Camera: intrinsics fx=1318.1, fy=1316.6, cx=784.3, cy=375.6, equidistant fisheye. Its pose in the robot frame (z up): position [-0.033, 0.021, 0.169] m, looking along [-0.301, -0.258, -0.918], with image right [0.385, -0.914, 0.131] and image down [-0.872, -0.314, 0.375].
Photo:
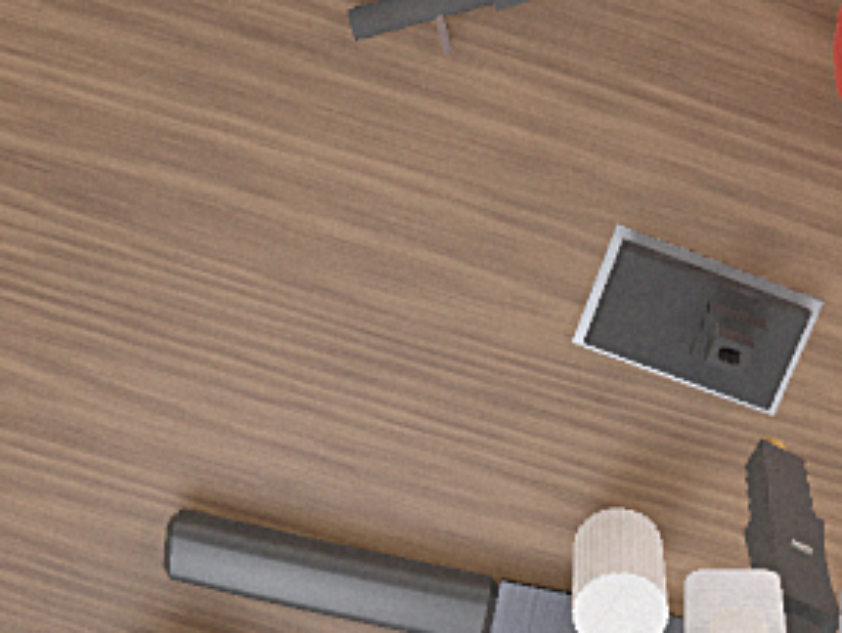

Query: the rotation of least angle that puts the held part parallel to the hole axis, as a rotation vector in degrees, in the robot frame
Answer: [0, 0, 0]

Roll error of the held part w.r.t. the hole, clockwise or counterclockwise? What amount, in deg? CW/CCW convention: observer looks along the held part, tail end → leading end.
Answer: Unclear from this view: probably between 16 degrees clockwise and 15 degrees counterclockwise. I'd look again from closer, or from another side.

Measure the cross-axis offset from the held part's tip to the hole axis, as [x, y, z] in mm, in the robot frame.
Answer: [-3.9, 4.0, -0.3]

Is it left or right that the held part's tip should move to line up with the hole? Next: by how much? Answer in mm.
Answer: left, 5 mm

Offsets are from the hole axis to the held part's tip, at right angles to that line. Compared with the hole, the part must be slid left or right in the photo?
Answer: Left

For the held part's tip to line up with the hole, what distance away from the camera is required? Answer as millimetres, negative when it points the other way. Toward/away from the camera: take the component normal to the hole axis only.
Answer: 2

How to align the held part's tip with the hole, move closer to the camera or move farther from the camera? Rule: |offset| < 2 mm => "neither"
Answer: neither

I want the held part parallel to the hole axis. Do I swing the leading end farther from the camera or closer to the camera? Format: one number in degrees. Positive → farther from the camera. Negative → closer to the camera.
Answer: 0

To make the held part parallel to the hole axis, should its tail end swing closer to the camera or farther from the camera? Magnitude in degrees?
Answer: 0 degrees

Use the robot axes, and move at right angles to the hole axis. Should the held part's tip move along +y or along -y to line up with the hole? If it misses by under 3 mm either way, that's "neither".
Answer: +y
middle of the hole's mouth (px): [729, 356]
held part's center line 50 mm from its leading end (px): [796, 623]
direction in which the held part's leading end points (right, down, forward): [-0.06, -0.35, 0.93]
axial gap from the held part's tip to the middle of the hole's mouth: 45 mm
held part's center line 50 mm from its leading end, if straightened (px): [796, 623]
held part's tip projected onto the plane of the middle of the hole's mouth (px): [758, 344]
